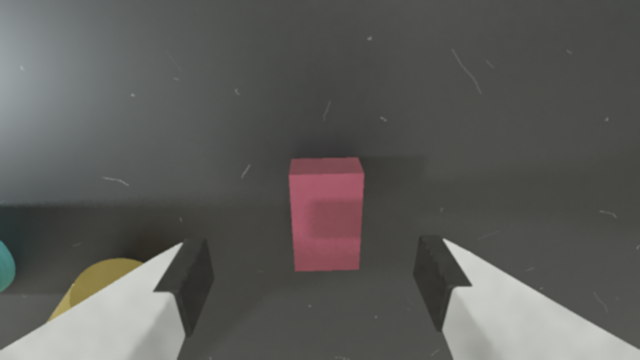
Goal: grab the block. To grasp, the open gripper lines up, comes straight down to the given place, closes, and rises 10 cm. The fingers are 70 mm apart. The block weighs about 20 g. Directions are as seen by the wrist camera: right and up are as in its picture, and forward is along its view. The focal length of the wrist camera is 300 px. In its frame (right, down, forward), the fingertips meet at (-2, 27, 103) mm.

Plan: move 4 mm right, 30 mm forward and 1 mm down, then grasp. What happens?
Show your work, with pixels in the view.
Open fingertips: (244, 243) and (402, 241)
Their height above the table: 13 mm
Way in: clear.
The fingers overlap it by 4 mm from their tips.
Width at the pads: 28 mm
Once gripped, the pads press on it head-on.
Weight: about 20 g
Center of mass: (325, 215), 11 mm horizontally from the middle of where it's gripped
The pads can hold that.
Answer: It's held firmly, and lifts cleanly.
